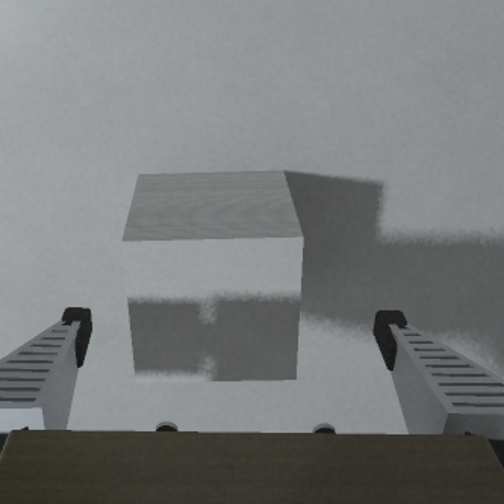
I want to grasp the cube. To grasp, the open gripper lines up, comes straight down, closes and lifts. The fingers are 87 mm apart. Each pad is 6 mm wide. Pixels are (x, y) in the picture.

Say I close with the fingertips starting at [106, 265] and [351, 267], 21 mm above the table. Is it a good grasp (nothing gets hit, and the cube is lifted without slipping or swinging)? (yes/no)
yes
